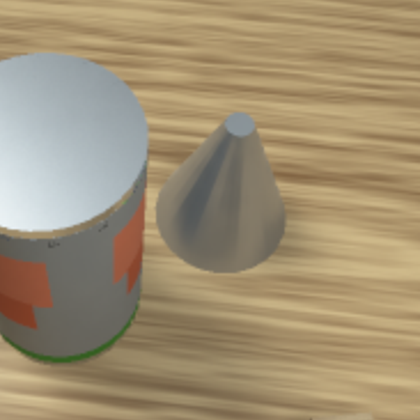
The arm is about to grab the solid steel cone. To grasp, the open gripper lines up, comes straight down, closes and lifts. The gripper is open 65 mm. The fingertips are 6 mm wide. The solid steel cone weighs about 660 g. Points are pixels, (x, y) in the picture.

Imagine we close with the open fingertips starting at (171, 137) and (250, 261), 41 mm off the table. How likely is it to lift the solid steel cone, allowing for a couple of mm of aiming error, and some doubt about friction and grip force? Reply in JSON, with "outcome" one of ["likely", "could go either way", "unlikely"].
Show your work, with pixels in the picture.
Way in: clear.
The fingers overlap it by 13 mm from their tips.
They only catch its edge, so the first finger pushes it aside.
Answer: {"outcome": "unlikely"}
